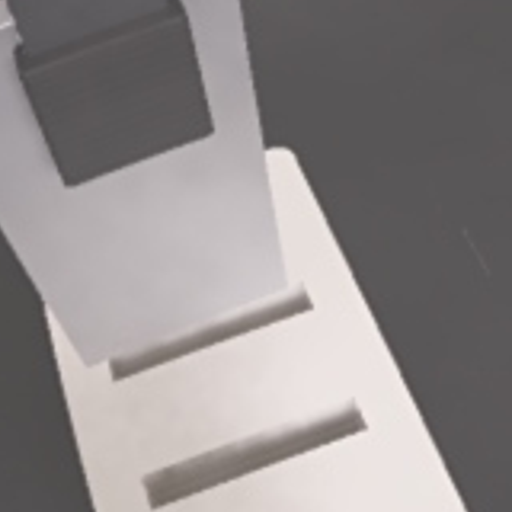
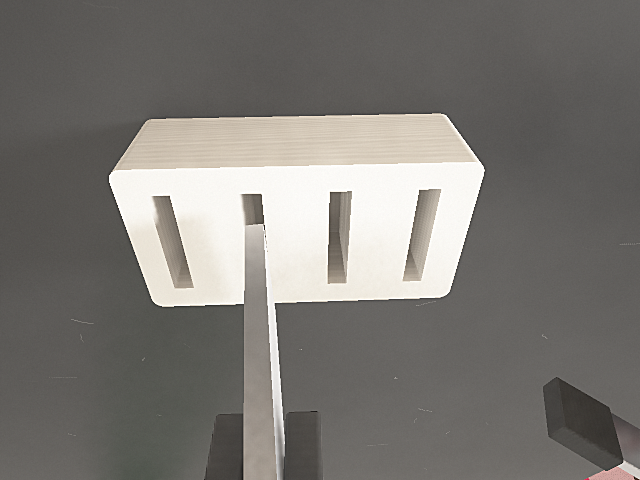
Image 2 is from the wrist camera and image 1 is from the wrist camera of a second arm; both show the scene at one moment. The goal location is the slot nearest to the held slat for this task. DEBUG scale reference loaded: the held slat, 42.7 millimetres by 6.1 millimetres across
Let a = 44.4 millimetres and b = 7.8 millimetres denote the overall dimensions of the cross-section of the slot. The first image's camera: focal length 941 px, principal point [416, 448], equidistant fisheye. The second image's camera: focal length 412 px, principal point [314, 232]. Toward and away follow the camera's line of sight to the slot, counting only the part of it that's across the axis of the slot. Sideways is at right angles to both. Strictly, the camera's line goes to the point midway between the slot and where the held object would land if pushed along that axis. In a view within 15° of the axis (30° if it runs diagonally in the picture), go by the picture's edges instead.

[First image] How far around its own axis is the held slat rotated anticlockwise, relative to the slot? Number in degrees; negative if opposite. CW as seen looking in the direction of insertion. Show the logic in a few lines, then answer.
Across its tip, its midline runs from [83, 356] to [283, 276]
Matched to the slot, that would run from [82, 354] to [284, 279]
So it's rolled about 2° anticlockwise
=> 2

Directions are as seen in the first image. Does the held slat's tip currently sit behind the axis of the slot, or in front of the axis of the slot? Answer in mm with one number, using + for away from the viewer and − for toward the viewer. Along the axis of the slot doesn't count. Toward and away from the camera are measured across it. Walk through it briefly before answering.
The first image: tip at [183, 316], slot at [208, 330]
The second image: tip at [261, 271], slot at [256, 243]
Let g be the gap along the axis, d the offset away from the first image's camera, and s the offset to the right in the first image
s ≈ -3.9 mm
In the first image it looks 4.5 mm out along the axis: 0.59 g + 0.81 d + 0.01 s = 4.5
In the second image it looks 2.9 mm across the axis (right is positive): -0.98 d - 0.18 s = 2.9
Solving: g = 10.8 mm, d = -2.2 mm
=> -2.2

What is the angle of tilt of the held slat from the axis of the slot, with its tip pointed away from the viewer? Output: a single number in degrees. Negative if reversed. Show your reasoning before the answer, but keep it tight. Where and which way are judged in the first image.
If it were straight, the held slat would be seen about 38° from end-on
It's seen about 33° from end-on
Its tail end leans 38 - 33 = 5° toward the viewer, so its tip points away from the viewer
=> 5
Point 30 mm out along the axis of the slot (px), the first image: [177, 239]
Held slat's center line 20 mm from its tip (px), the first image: [161, 260]
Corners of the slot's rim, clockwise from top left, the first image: [105, 353], [302, 281], [314, 309], [113, 382]
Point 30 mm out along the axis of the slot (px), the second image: [249, 305]
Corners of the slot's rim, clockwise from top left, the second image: [238, 193], [261, 193], [270, 285], [251, 286]
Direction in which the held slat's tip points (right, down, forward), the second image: [-0.13, -0.62, 0.77]
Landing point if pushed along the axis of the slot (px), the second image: [263, 251]
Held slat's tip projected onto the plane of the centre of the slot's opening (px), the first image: [194, 345]
